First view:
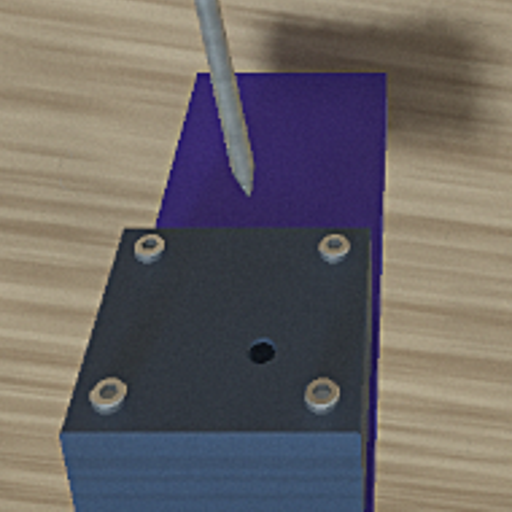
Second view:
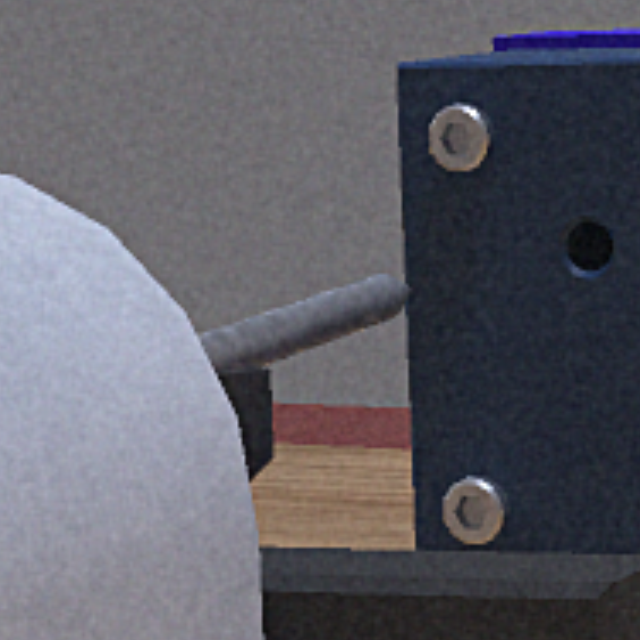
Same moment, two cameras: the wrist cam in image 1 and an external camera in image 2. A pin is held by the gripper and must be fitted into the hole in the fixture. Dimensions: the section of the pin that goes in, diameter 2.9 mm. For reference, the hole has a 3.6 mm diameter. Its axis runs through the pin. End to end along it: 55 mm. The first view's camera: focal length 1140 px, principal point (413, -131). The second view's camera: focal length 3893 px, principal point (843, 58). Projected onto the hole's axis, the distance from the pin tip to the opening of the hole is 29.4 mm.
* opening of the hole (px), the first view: (261, 350)
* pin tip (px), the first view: (249, 194)
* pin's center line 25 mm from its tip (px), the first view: (214, 37)
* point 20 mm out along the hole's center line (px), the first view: (252, 247)
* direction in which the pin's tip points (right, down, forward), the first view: [0.11, 0.89, 0.44]
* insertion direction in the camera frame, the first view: [0.00, 0.89, 0.45]
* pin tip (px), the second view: (407, 288)
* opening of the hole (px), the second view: (587, 247)
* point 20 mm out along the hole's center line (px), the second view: (470, 275)
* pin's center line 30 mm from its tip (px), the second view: (230, 351)
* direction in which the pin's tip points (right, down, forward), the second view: [0.23, -0.06, 0.97]
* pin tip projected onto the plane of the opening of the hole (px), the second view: (585, 246)
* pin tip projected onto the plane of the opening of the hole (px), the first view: (262, 350)
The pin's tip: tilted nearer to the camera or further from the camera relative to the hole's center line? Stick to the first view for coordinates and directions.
nearer
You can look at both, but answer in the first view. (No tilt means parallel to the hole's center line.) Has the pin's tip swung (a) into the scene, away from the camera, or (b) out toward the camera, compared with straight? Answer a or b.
b
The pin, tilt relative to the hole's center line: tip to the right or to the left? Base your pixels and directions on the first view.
right
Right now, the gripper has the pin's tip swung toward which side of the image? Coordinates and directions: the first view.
Right
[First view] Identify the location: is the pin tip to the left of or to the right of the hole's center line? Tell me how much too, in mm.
right, 0.1 mm
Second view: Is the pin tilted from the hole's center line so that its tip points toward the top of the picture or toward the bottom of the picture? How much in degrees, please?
up, 2°
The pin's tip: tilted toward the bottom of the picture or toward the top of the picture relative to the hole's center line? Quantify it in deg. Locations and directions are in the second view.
up, 2°
